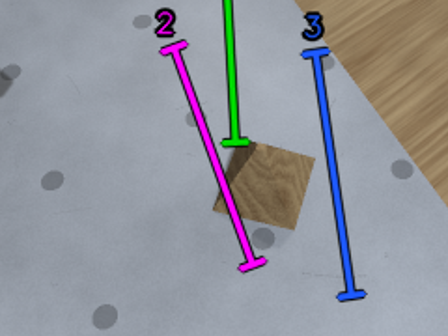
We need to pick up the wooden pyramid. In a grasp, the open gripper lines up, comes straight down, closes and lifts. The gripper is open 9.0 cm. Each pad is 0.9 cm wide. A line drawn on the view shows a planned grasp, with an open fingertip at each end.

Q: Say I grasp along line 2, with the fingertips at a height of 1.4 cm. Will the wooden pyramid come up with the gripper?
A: No.
